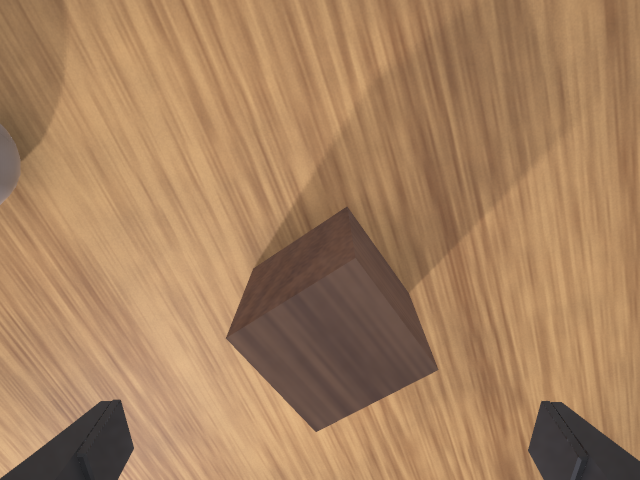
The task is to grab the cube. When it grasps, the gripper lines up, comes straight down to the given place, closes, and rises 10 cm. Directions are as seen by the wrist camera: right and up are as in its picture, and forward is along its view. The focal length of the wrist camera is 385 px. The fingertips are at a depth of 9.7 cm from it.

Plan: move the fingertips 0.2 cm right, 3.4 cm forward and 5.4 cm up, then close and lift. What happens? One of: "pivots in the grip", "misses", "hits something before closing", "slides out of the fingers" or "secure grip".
slides out of the fingers

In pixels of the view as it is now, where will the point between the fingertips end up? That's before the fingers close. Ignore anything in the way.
(331, 218)

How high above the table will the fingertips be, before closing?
2.5 cm

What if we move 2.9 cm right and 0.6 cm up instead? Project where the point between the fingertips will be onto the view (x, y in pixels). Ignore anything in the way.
(443, 402)

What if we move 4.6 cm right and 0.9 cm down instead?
(511, 460)

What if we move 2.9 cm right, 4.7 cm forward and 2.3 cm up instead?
(402, 302)

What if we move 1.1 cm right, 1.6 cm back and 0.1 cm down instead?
(384, 464)

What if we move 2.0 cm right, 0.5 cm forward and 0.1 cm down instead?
(403, 419)

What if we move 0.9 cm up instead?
(328, 387)

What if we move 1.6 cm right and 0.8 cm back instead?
(396, 440)

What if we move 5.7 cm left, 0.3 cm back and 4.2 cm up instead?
(94, 258)
